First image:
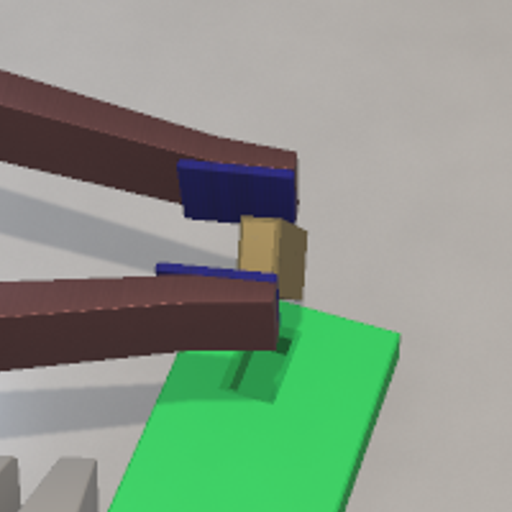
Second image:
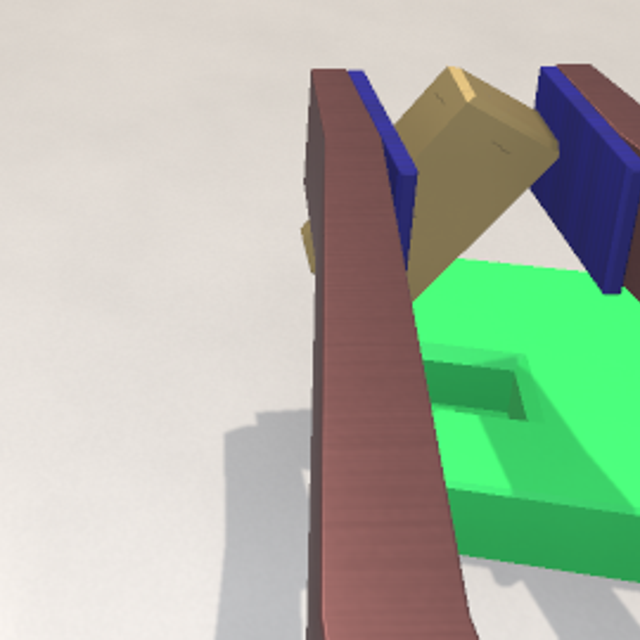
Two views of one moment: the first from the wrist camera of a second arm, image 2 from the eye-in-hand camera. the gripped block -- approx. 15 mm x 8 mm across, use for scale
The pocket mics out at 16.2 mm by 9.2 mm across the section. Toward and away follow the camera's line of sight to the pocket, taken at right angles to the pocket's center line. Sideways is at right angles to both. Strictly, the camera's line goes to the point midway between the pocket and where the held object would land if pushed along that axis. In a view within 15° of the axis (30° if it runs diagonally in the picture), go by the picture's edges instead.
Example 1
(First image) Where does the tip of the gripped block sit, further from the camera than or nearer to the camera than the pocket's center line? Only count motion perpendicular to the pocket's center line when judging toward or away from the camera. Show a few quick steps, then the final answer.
The first image: tip at x=287, y=264, pocket at x=261, y=360
The second image: tip at x=345, y=275, pocket at x=460, y=378
Let g be the gap along the axis, d the offset away from the first image's camera, and s the offset to the right in the first image
s ≈ 7.2 mm
In the first image it looks 20.1 mm out along the axis: 0.51 g + 0.86 d - 0.02 s = 20.1
In the second image it looks 8.9 mm out along the axis: 0.75 g - 0.39 d + 0.54 s = 8.9
Solving: g = 14.5 mm, d = 15.0 mm
Answer: Further

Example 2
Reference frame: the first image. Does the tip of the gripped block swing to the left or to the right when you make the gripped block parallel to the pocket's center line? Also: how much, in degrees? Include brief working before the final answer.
Tip at x=287, y=264
30 mm back along its center line: x=260, y=256
If it were straight, that would be at x=284, y=179
The difference has a component of 28.1 px to the left
At about 5.06 px/mm, that's 28.1 / 5.06 = 5.6 mm
Its top leans asin(5.6 / 30) = 11° that way, so its tip points to the right
Answer: 11 degrees left

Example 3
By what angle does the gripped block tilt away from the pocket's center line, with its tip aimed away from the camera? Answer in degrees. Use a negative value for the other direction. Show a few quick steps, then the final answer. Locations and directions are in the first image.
Tip at x=287, y=264
30 mm back along its center line: x=260, y=256
If it were straight, that would be at x=284, y=179
The difference has a component of 62.0 px nearer to the camera
At about 4.1 px/mm, that's 62.0 / 4.1 = 15.1 mm
Its top leans asin(15.1 / 30) = 30° that way, so its tip points further from the camera
Answer: 30

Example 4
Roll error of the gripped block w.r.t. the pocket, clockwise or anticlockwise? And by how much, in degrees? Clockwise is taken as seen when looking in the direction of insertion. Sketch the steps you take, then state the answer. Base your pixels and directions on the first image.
Across its tip, its midline runs from x=285, y=295 to x=290, y=234
Matched to the pocket, that would run from x=279, y=294 to x=296, y=235
So it's rolled about 11° anticlockwise
Answer: 11 degrees anticlockwise
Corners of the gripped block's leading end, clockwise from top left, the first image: x=276, y=233, x=304, y=235, x=299, y=296, x=271, y=294
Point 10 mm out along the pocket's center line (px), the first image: x=259, y=336
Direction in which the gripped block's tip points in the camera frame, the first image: [0.11, -0.03, 0.99]
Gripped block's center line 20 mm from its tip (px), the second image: x=438, y=177
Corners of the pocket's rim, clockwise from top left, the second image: x=397, y=346, x=515, y=361, x=529, y=411, x=403, y=395
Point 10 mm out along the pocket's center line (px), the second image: x=468, y=320
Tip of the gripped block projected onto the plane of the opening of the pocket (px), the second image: x=338, y=357
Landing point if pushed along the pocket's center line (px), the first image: x=289, y=301
